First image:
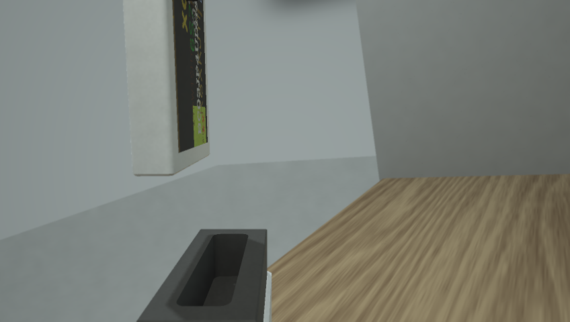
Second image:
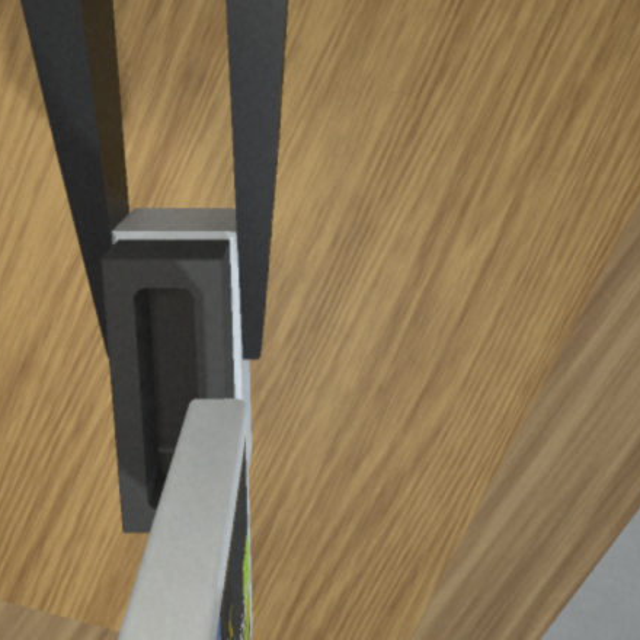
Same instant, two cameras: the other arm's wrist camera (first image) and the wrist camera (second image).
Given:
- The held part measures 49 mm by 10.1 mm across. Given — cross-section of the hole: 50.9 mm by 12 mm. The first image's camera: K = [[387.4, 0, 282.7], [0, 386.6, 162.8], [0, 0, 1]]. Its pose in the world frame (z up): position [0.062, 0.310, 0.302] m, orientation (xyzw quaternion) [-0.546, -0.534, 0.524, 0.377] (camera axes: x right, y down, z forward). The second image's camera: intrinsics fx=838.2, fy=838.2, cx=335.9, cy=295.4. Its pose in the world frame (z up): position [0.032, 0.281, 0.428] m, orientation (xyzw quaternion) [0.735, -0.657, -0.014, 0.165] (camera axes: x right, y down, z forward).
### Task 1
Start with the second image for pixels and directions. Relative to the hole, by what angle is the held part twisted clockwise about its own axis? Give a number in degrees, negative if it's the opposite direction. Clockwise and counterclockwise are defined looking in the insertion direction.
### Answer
0

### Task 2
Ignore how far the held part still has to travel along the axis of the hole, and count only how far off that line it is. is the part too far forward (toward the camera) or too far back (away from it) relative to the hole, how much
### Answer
too far back, 7 mm

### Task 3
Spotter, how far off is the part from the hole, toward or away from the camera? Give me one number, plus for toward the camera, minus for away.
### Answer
-7 mm

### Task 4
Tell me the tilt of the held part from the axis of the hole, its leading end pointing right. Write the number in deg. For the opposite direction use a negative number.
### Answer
0

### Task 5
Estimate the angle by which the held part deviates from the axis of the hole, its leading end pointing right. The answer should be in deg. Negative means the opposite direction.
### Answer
0
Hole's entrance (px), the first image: (220, 261)
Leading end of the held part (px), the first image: (179, 163)
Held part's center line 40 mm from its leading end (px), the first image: (173, 24)
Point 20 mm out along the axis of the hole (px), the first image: (218, 191)
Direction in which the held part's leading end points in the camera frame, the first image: [0.01, 0.99, 0.12]
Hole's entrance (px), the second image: (169, 404)
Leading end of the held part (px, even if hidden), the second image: (222, 518)
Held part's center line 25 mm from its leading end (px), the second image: (207, 608)
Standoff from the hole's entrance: 26 mm
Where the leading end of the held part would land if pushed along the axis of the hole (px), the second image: (234, 450)
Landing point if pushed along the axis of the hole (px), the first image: (181, 248)

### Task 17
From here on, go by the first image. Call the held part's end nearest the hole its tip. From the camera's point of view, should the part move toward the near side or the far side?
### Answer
Toward the near side.

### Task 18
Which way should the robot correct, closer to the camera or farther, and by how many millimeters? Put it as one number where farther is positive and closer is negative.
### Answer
-13 mm

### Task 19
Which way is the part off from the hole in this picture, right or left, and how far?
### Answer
Left, 11 mm
